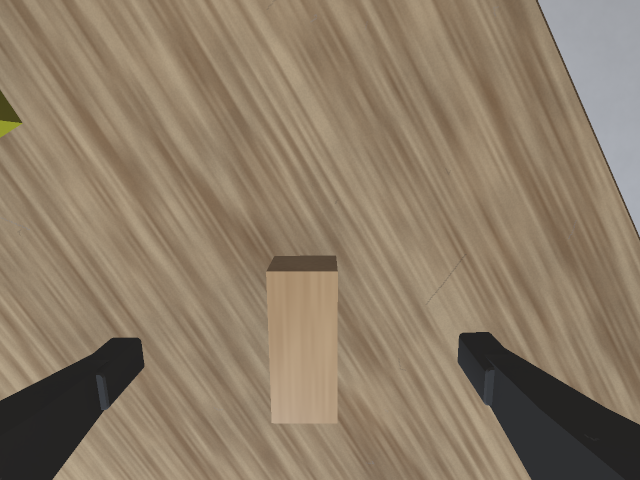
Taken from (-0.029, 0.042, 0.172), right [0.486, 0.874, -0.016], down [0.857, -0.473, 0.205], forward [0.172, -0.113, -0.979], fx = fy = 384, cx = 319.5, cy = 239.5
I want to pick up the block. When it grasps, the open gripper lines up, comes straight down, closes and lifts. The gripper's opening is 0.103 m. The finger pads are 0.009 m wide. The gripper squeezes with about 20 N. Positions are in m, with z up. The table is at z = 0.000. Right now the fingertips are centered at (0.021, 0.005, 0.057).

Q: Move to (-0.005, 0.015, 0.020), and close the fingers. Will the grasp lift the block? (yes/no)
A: no

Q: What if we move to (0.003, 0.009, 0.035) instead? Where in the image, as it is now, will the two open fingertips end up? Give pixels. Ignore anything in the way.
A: (153, 280) and (427, 275)

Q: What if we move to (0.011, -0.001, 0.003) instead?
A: (175, 285) and (398, 281)
